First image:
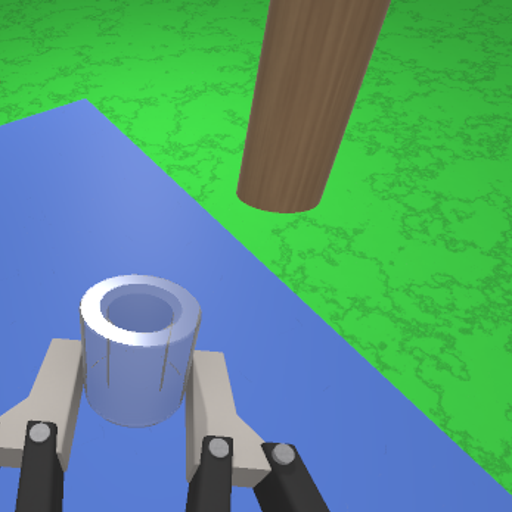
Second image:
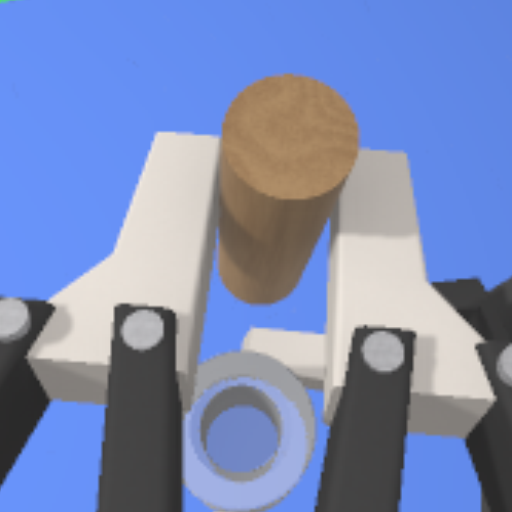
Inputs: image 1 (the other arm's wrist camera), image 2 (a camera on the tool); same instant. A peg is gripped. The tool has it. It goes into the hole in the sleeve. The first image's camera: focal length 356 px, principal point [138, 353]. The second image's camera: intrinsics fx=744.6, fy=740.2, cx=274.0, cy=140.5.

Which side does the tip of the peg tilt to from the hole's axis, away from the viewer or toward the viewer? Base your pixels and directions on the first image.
Away
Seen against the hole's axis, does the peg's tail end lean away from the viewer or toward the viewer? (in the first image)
Toward
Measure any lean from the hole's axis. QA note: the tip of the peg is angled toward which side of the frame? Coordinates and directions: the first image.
Right
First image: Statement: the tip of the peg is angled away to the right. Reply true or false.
true
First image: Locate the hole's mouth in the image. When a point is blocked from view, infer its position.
[141, 306]
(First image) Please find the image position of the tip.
[277, 194]
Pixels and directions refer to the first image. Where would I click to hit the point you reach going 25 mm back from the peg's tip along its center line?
[321, 24]
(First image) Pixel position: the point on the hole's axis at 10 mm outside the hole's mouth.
[143, 271]
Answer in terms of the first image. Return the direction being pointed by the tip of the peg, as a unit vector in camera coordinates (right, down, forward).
[0.02, 0.69, 0.73]
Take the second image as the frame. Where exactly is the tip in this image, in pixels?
[260, 262]
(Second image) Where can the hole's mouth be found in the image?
[241, 426]
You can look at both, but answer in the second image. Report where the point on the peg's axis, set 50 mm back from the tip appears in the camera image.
[284, 163]
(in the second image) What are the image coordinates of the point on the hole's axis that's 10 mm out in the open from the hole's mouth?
[240, 419]
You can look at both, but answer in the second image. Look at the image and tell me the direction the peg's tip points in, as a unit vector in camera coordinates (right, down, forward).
[-0.08, 0.40, 0.91]
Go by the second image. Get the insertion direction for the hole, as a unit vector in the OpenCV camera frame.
[-0.03, 0.48, 0.88]
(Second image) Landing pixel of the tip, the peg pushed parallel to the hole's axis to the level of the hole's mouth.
[258, 307]
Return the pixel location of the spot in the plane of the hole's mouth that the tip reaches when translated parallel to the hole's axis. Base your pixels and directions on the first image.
[239, 313]
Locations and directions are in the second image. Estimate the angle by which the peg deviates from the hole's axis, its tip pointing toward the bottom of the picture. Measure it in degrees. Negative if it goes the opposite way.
-5
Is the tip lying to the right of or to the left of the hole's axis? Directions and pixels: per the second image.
Right
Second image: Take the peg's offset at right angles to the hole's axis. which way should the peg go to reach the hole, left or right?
left
